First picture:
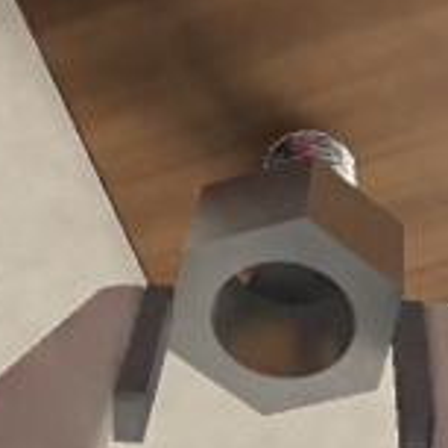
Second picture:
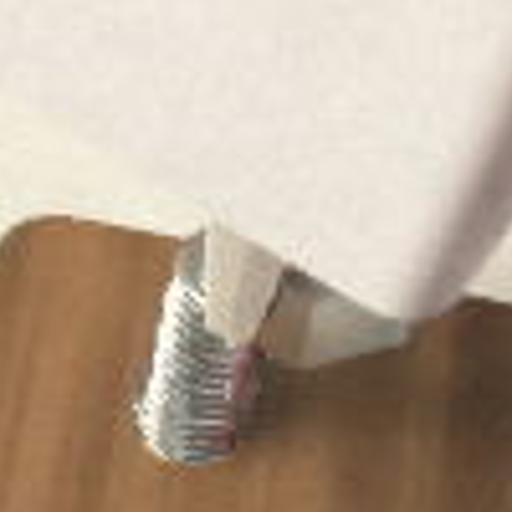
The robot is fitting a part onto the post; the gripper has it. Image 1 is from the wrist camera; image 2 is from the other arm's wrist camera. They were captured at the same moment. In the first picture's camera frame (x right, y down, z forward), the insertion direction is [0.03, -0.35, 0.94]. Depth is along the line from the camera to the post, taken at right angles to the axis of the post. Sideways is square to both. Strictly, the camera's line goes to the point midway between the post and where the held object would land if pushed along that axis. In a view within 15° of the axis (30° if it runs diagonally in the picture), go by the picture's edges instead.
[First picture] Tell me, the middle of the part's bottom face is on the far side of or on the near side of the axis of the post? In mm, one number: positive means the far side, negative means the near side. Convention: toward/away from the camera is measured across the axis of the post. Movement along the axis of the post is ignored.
-7.2
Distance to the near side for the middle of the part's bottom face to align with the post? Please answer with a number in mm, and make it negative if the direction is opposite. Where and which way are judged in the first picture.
-7.2
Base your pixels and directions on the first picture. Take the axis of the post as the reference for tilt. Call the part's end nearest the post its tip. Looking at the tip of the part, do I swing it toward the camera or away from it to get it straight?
Away
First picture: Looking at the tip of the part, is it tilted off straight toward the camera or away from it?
Toward
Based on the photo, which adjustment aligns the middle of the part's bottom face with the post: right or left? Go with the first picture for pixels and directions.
Right
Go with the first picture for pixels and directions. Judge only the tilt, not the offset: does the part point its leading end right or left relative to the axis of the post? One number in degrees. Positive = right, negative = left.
1.6
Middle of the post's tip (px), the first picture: (296, 301)
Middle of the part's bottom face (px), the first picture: (294, 251)
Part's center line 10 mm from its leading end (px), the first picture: (283, 320)
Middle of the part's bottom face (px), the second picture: (308, 284)
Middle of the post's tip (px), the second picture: (236, 267)
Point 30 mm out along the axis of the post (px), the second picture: (303, 57)
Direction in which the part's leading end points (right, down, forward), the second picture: [0.01, 0.57, 0.82]
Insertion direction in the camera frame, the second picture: [-0.03, 0.51, 0.86]
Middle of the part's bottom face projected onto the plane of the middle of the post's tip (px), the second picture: (303, 299)
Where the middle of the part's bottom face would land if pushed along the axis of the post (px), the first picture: (295, 238)
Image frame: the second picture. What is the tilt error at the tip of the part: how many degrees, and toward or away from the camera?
2.7° toward the camera
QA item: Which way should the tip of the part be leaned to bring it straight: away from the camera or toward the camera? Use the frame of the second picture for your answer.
The tip should be leaned 2.7° away from the camera.
